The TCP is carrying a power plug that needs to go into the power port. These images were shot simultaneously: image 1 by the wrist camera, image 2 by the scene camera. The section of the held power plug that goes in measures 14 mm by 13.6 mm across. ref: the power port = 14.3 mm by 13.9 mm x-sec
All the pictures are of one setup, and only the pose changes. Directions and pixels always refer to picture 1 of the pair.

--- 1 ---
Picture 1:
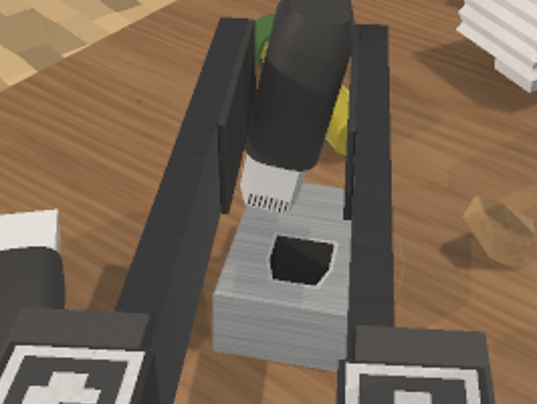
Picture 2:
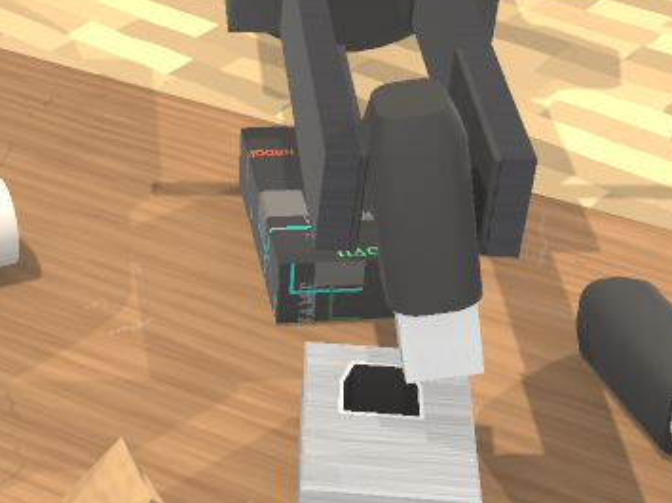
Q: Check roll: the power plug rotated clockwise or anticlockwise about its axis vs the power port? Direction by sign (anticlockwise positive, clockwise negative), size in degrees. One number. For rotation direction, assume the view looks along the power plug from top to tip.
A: +6
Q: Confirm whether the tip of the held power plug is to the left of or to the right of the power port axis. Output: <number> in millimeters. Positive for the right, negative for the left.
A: -7.9
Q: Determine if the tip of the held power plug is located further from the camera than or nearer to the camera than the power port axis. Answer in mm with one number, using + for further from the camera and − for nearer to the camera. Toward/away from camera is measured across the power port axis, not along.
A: +8.4
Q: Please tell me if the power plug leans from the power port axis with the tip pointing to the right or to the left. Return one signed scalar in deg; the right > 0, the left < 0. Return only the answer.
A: -10

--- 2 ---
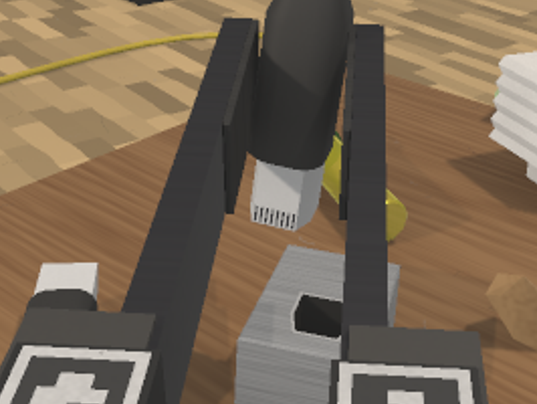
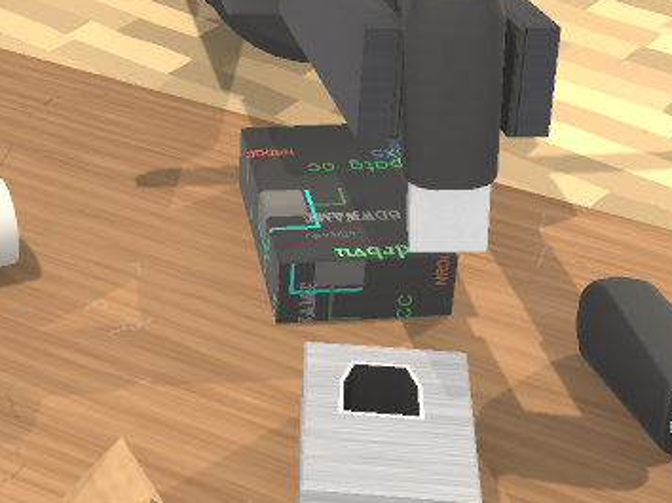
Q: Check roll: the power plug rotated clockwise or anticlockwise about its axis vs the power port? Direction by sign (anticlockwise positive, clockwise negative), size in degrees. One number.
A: +1
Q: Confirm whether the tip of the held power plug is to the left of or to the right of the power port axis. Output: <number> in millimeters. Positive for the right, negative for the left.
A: -11.1
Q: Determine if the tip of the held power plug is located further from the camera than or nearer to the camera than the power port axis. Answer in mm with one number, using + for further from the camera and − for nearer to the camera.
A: -6.5
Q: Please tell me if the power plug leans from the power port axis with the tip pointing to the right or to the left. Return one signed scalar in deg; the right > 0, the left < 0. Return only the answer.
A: -5

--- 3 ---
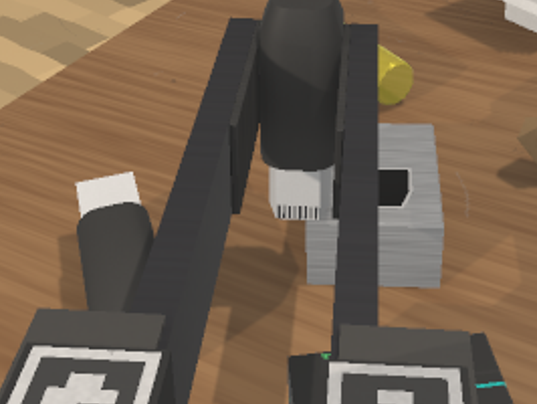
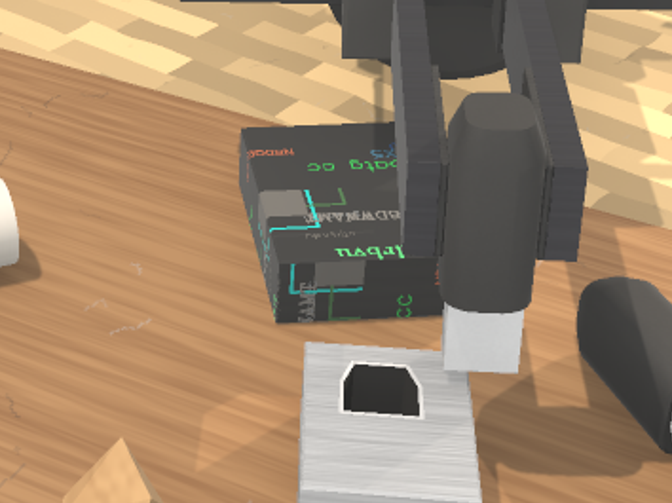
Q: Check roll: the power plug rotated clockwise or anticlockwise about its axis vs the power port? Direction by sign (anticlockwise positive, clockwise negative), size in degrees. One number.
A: 0
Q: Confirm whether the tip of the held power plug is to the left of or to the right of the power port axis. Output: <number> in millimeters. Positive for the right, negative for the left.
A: -18.6
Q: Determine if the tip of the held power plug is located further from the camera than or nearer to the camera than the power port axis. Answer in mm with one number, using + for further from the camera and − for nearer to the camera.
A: -9.2
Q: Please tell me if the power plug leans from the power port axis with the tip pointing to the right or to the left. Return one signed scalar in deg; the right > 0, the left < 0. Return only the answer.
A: -2
